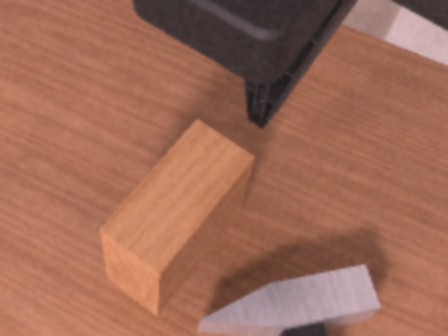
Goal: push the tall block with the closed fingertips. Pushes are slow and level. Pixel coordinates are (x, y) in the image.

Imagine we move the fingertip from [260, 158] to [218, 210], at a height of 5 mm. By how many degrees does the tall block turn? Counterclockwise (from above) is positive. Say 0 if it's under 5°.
0
